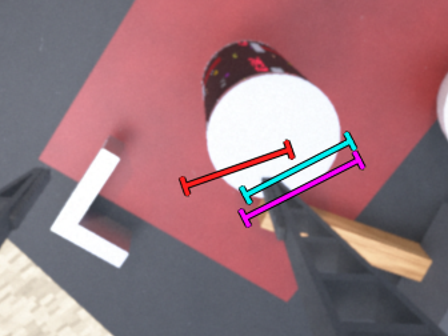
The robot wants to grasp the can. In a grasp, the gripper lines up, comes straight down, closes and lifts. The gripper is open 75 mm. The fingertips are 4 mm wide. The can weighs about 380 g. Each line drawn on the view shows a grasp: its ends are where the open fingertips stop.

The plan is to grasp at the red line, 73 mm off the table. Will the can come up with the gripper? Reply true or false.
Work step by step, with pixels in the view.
Open fingertips: [184, 186] and [289, 149]
Way in: a finger hits the can at [304, 175].
Answer: false
